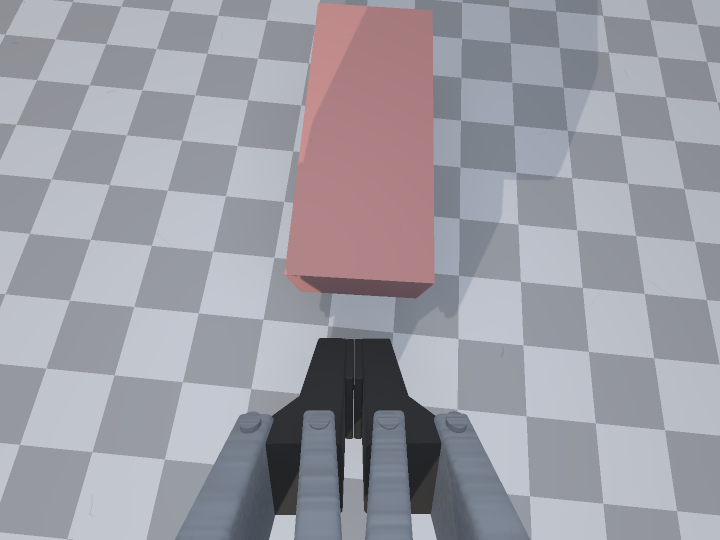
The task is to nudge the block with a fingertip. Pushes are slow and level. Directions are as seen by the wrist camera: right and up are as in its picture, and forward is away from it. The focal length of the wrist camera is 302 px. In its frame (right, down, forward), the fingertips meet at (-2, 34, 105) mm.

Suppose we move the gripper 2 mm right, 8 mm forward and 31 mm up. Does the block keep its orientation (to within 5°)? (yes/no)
yes

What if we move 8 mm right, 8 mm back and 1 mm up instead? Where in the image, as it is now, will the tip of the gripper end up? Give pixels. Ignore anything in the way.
(377, 371)
